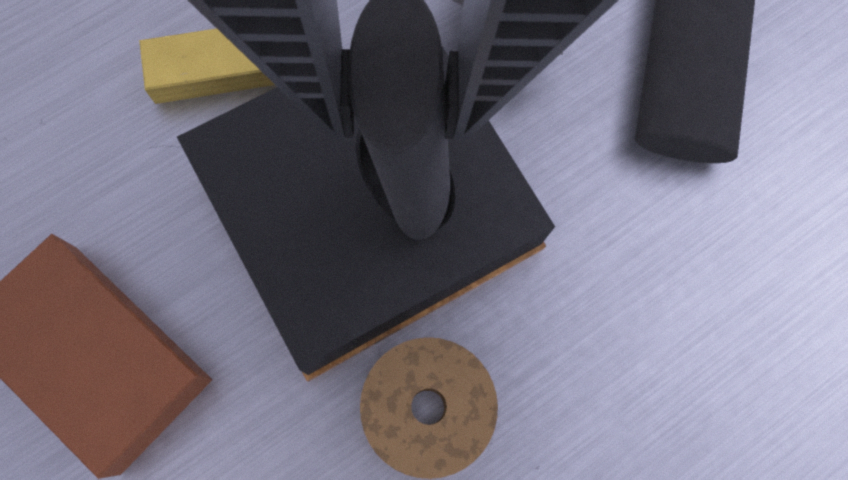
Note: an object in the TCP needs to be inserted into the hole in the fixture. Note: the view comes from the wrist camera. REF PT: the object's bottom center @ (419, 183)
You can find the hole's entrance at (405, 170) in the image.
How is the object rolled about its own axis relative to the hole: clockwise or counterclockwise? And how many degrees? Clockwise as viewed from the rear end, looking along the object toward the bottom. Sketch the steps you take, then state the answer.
Across its bottom, its midline runs from (391, 183) to (447, 183)
Matched to the hole, that would run from (395, 197) to (443, 170)
So it's rolled about 30° clockwise
=> Clockwise, 30 deg

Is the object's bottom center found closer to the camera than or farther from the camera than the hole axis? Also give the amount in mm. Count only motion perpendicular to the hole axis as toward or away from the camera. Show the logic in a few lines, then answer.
Bottom at (419, 183), hole at (405, 170)
Gap along the axis ≈ 2.2 mm
Pushed straight in, it lands at (419, 186)
Its miss has a component of 14.5 px closer to the camera
Scale that way ≈ 3.31 px/mm
Offset = 14.5 / 3.31 = 4.4 mm
=> Closer, 4.4 mm

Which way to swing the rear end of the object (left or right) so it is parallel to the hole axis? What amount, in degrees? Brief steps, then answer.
Bottom at (419, 183)
50 mm back along its center line: (406, 122)
If it were straight, that would be at (426, 112)
The difference has a component of 18.6 px left
At about 4.56 px/mm, that's 18.6 / 4.56 = 4.1 mm
Its rear end leans asin(4.1 / 50) = 5° that way, so its bottom points right
=> Right, 5 deg

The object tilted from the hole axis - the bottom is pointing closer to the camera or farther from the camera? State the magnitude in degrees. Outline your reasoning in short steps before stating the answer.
If it were straight, the object would be seen about 18° from end-on
It's seen about 16° from end-on
Its rear end leans 18 - 16 = 2° closer to the camera, so its bottom points farther from the camera
=> Farther, 2 deg

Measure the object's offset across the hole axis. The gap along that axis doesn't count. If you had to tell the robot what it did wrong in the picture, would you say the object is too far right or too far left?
I'd say it's too far right.

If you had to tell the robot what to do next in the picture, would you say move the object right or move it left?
I'd say move it left.

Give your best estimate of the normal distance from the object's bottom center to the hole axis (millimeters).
6.1 mm
